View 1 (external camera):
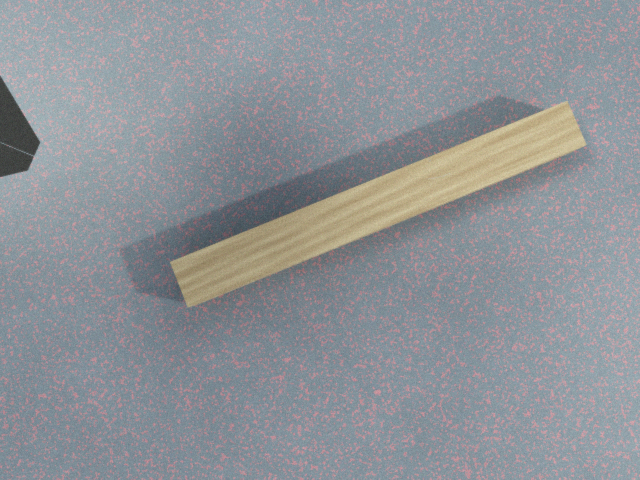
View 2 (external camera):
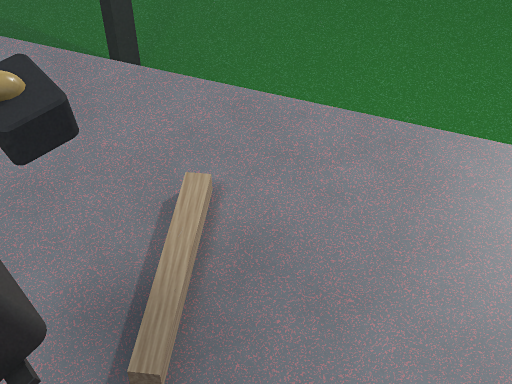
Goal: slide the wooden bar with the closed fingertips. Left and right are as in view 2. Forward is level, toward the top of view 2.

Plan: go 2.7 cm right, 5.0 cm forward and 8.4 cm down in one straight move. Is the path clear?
No.
